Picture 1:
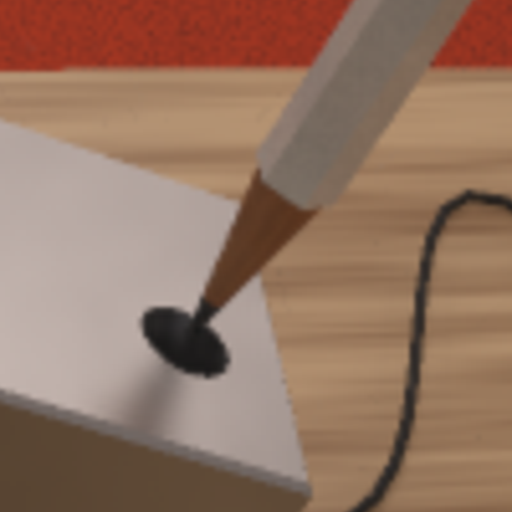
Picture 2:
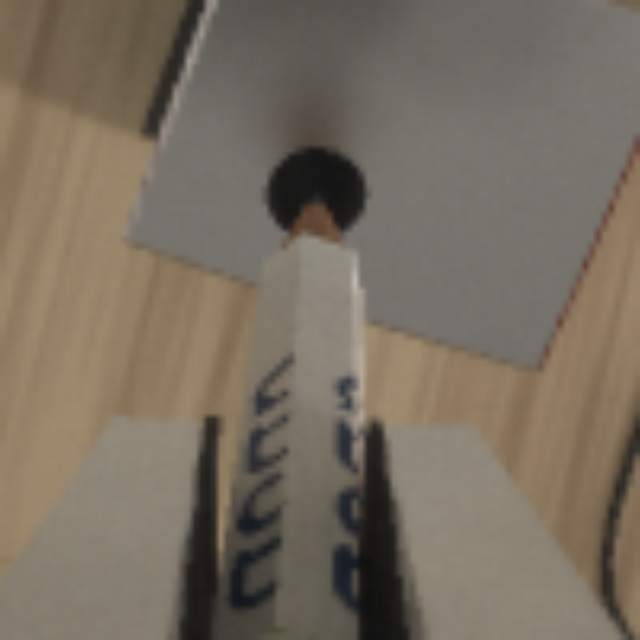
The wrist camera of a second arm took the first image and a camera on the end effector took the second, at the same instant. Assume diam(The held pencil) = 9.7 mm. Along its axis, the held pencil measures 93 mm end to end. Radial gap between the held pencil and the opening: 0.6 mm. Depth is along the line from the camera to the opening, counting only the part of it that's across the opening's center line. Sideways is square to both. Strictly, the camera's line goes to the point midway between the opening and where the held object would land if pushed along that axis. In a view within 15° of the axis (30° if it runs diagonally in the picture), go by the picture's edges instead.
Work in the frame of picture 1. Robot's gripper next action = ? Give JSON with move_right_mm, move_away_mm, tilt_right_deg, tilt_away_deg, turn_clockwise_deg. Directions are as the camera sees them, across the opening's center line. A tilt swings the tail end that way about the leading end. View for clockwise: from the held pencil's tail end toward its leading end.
{"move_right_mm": 0.0, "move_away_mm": 0.0, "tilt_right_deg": -1, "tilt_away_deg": 1, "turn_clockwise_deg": 0}
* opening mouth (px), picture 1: (185, 341)
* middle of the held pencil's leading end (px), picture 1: (190, 334)
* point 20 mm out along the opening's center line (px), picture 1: (274, 205)
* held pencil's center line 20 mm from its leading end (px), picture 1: (281, 200)
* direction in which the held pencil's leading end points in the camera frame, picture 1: [-0.37, 0.72, 0.58]
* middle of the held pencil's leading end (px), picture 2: (316, 197)
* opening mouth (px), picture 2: (316, 194)
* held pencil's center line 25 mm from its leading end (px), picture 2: (311, 289)
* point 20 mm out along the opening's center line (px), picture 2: (316, 264)
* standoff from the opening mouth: 0.10 cm
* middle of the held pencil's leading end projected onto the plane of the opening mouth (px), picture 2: (316, 194)
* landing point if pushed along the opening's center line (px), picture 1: (185, 341)
